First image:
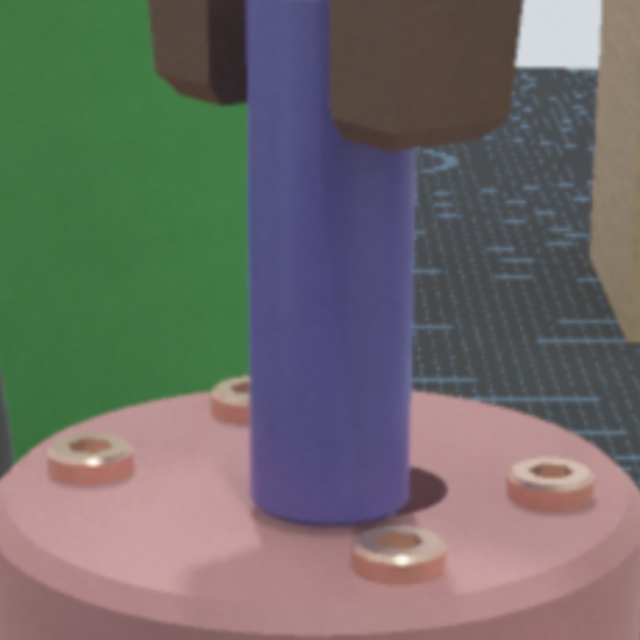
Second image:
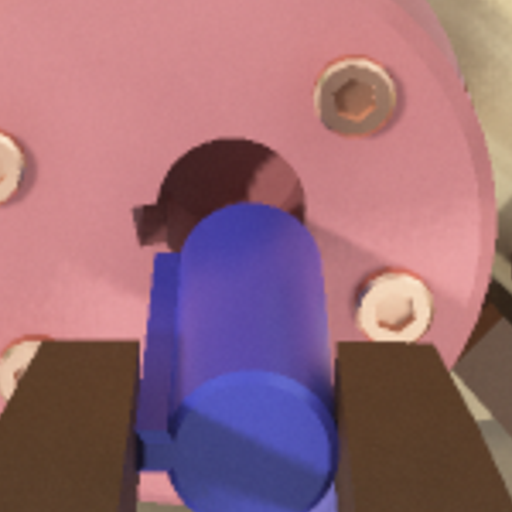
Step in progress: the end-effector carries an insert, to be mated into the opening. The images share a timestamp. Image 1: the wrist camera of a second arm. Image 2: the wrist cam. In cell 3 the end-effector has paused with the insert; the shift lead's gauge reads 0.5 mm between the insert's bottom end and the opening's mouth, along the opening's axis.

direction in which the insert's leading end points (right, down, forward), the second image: [0.00, -0.30, 0.95]
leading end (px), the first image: [329, 503]
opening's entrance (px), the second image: [231, 209]
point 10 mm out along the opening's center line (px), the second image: [232, 250]

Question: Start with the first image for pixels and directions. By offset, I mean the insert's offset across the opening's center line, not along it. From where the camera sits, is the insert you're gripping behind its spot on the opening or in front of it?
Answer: In front

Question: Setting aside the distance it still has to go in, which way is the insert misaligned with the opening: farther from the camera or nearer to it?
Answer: Nearer
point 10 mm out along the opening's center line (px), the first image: [368, 365]
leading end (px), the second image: [250, 269]

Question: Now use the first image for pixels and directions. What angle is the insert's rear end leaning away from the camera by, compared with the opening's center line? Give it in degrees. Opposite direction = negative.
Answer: 1.2

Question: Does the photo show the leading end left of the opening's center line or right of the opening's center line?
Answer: left

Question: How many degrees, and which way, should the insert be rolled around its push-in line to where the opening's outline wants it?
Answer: 11.6° counterclockwise.

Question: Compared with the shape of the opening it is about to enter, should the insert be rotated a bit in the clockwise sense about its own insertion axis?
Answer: No
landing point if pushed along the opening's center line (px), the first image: [329, 509]
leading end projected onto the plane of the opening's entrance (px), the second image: [250, 267]
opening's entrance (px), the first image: [367, 488]
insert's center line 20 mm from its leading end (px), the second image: [251, 355]
